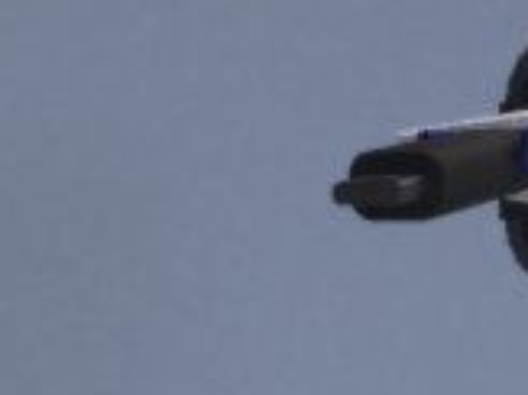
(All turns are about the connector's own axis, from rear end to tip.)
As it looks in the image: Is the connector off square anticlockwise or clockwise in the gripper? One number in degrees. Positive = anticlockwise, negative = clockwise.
0
